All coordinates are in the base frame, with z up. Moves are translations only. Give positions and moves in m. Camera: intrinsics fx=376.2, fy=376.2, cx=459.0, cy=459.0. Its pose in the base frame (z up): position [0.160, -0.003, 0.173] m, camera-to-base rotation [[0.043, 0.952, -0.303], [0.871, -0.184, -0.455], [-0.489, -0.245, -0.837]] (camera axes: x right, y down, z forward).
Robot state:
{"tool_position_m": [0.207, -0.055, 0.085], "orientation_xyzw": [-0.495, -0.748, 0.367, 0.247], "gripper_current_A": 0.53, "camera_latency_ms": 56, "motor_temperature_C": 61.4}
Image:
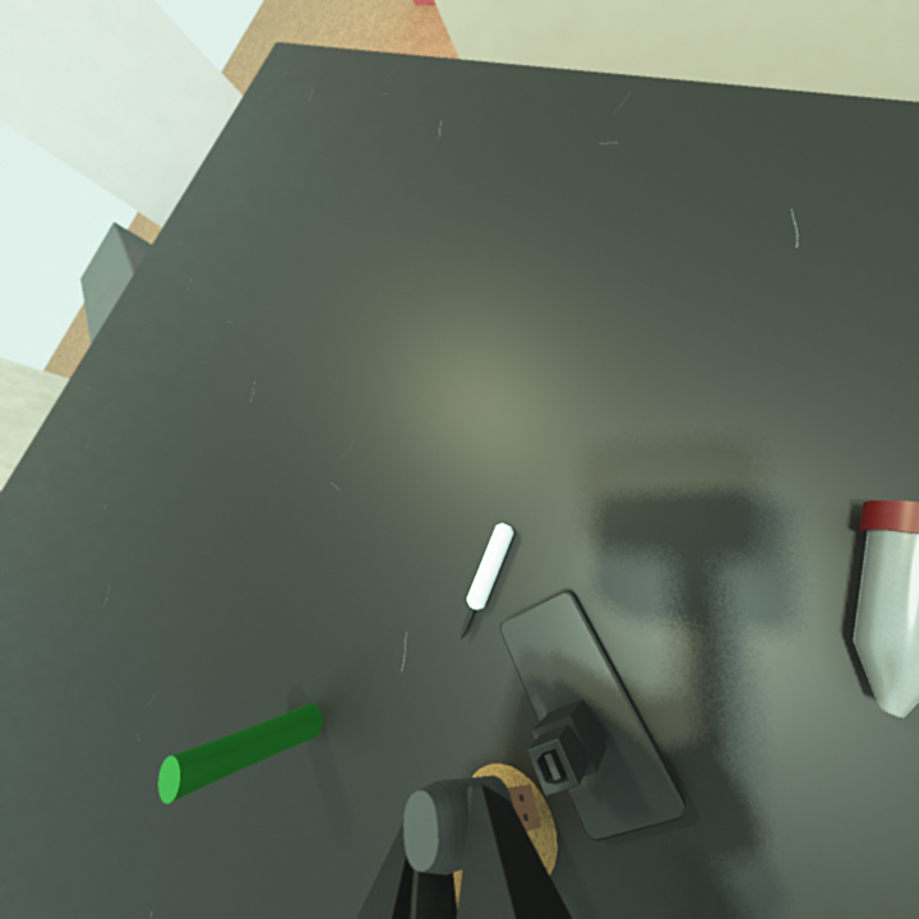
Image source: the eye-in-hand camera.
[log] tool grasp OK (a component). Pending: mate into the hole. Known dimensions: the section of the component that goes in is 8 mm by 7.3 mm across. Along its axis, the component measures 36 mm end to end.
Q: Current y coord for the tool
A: -0.055 m

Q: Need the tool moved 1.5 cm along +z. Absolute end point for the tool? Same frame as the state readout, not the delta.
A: [0.207, -0.055, 0.100]
